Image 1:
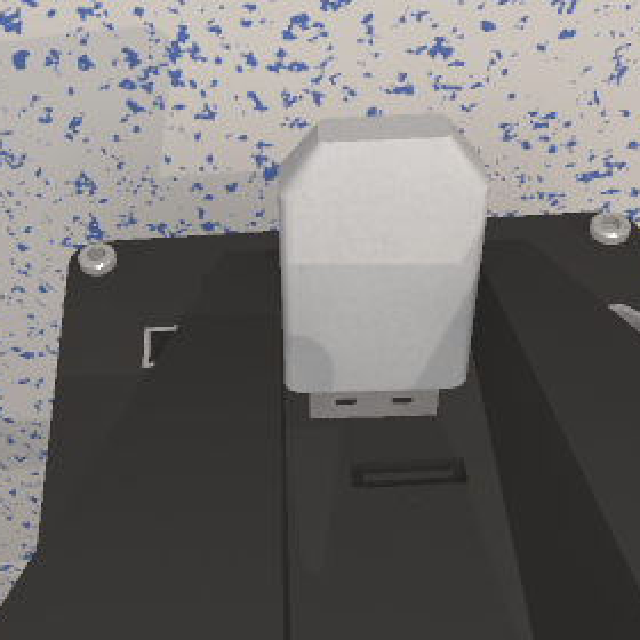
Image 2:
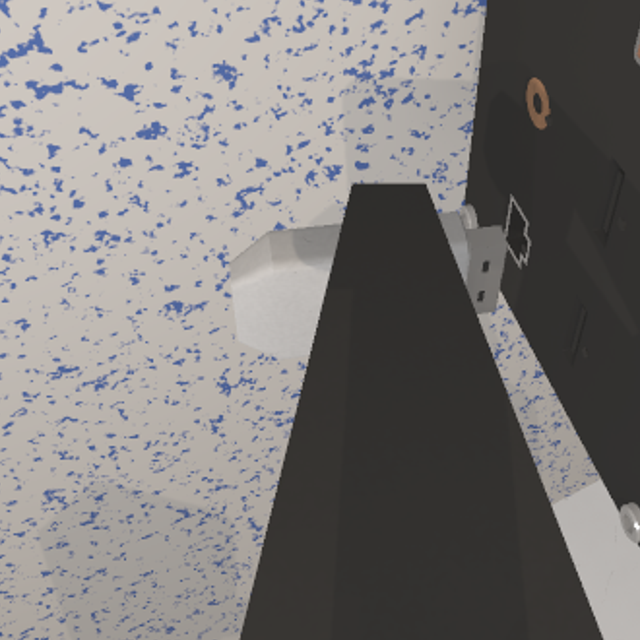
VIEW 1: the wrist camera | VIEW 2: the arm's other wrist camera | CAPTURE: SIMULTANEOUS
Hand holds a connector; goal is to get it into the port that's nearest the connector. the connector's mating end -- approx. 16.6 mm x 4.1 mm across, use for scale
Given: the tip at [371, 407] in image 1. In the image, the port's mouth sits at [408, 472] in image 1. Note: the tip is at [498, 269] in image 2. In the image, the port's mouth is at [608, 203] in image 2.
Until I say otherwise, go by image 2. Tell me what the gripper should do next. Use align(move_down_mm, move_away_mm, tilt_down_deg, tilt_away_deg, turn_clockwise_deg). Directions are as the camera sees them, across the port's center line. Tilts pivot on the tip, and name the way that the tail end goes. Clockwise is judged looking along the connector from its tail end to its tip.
align(-6.7, -2.9, 6, -4, -2)
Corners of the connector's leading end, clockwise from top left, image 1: [309, 398], [432, 394], [436, 416], [310, 420]
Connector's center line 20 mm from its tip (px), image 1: [376, 289]
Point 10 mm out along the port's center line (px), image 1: [412, 432]
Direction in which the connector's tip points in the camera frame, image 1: [0.06, 0.71, 0.70]
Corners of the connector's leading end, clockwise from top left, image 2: [501, 225], [508, 244], [495, 311], [489, 292]
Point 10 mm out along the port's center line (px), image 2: [554, 215]
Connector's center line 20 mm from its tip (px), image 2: [376, 285]
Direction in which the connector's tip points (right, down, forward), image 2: [0.96, -0.10, 0.24]
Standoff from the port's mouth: 20.5 mm
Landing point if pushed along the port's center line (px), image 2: [609, 243]
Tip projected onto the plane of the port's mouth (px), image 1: [366, 492]
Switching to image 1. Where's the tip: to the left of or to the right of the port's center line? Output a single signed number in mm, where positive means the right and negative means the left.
-5.9
